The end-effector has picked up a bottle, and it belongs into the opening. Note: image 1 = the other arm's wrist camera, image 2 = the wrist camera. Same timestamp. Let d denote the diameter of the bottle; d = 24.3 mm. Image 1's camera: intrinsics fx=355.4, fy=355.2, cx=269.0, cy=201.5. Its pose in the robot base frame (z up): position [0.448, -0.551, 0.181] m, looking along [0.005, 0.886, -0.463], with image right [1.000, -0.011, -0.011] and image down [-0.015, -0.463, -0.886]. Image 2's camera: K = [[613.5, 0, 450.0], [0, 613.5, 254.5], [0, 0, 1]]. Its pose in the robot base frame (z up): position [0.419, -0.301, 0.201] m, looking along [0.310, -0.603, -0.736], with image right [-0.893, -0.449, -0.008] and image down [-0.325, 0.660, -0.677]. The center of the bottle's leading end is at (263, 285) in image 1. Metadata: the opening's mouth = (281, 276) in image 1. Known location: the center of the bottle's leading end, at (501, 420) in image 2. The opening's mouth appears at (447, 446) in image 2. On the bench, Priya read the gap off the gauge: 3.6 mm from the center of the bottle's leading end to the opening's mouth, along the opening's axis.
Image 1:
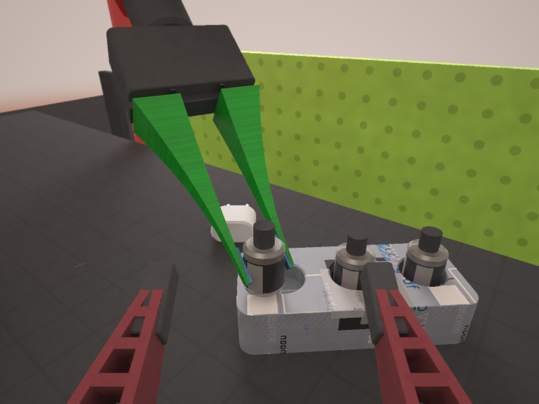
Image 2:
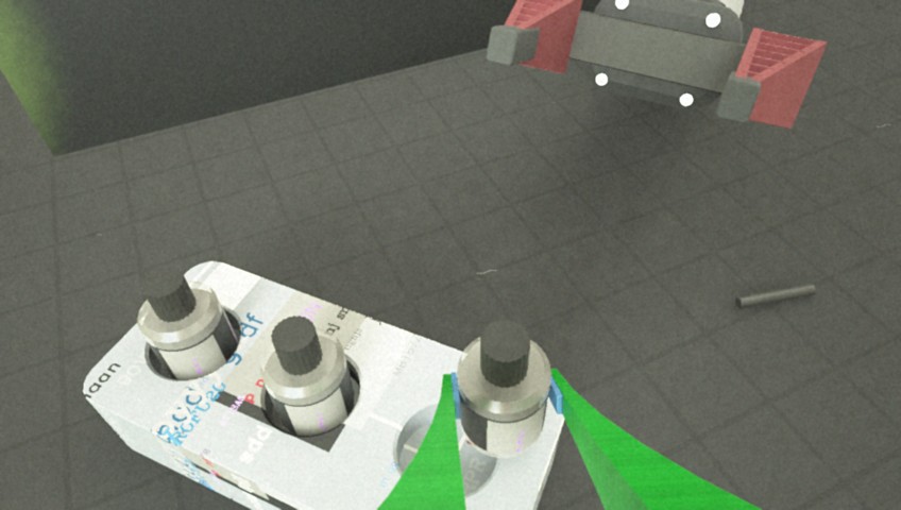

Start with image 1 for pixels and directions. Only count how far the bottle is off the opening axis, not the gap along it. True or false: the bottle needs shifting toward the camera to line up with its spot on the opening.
False

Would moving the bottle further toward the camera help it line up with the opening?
No

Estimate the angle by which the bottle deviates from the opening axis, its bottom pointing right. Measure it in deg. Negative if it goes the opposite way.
-1

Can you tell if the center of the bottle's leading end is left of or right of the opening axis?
Left

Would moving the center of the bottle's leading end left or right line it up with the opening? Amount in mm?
11.3 mm right

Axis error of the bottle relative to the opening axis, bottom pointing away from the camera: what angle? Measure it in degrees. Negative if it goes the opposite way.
-2

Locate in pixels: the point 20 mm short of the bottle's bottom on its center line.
(263, 258)

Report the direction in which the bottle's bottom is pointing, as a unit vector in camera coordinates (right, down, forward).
[-0.01, 0.90, 0.44]

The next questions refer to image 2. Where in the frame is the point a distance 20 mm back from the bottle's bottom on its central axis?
(503, 386)

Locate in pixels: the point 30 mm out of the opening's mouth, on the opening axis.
(445, 393)

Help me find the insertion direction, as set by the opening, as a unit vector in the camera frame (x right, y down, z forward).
[0.01, 0.68, 0.74]

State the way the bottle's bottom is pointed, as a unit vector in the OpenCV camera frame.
[0.04, 0.66, 0.75]

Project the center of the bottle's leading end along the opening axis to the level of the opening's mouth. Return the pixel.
(501, 426)

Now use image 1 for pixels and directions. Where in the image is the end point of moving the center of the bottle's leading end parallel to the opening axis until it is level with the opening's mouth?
(263, 290)
